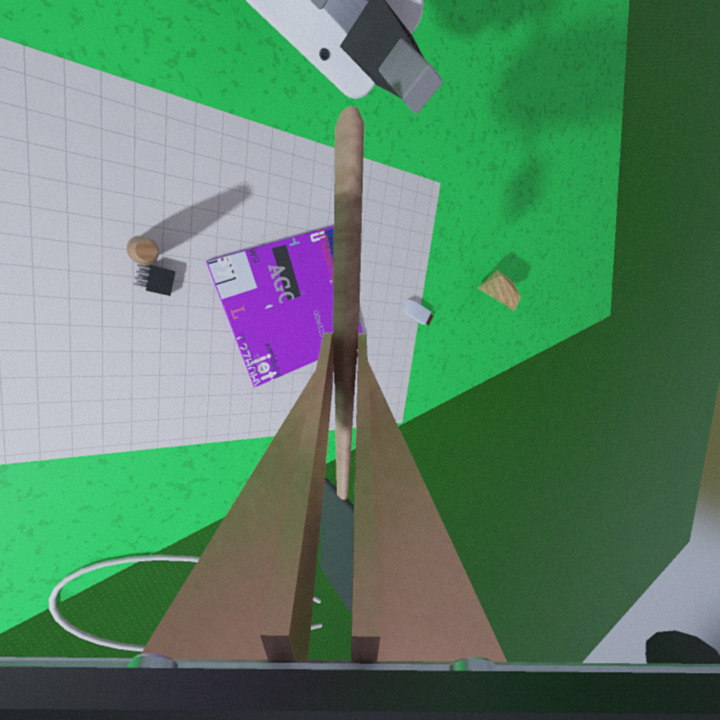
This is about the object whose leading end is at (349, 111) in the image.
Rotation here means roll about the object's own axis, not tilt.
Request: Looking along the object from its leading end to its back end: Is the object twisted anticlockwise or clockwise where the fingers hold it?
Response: anticlockwise

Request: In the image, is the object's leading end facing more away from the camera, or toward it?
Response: away

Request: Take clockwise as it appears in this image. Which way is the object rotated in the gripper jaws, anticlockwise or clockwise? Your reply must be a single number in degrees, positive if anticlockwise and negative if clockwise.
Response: -30
